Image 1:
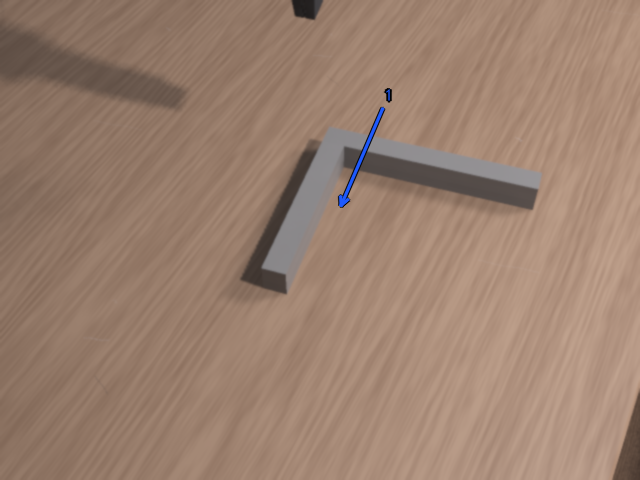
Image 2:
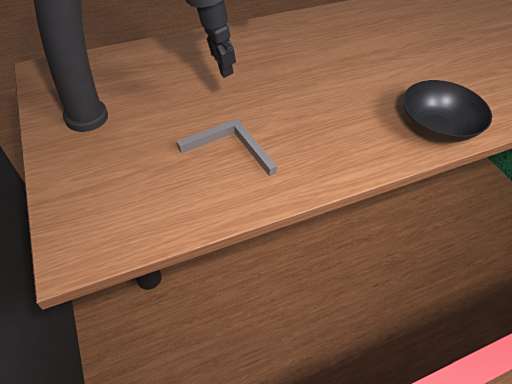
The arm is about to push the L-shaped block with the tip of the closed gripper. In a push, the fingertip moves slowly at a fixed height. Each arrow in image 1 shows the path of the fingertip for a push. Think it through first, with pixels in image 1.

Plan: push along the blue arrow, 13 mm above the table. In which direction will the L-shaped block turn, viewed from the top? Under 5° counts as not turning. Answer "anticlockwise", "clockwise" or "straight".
Center of mass: [375, 187]
Path: [382, 108] to [341, 205]
Looking along the push, its line passes 18 mm right of the center of mass.
Pushing on the right turns it counterclockwise.
Answer: anticlockwise
